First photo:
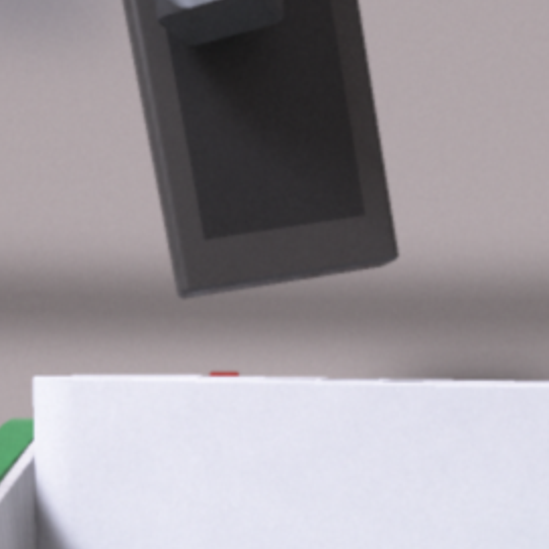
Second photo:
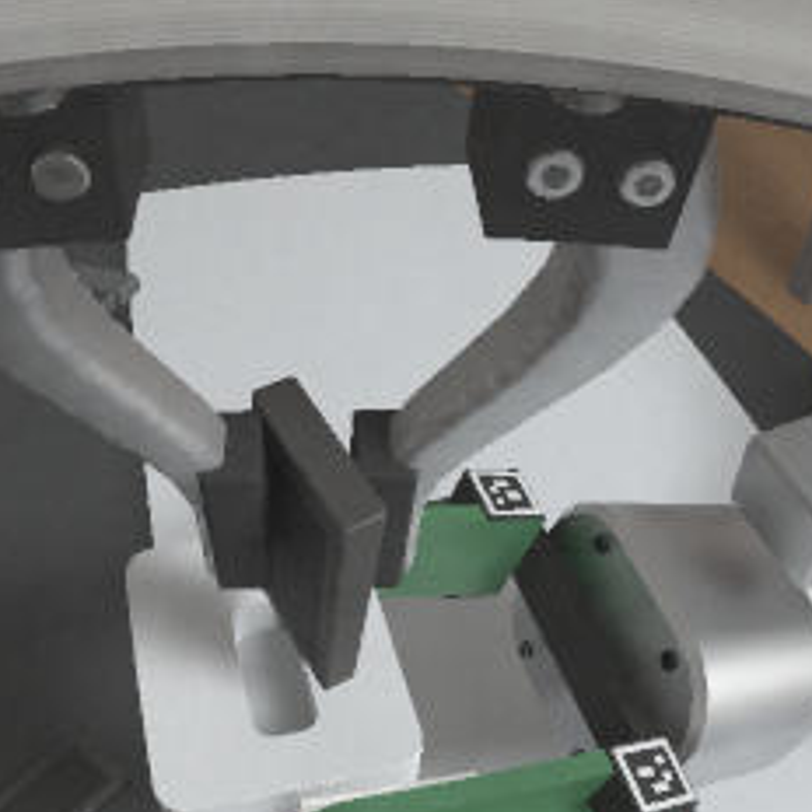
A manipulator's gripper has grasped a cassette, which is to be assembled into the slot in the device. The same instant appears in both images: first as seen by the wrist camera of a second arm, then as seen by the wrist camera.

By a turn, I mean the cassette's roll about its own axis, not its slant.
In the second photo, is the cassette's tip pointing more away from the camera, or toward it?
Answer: away
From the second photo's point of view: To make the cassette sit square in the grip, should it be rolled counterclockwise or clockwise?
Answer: clockwise
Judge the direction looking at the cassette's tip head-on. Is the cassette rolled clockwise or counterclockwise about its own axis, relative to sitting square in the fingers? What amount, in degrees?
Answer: 28° clockwise
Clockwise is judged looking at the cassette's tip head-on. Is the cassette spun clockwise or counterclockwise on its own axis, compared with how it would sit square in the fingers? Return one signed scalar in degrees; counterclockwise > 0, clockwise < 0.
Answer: -28
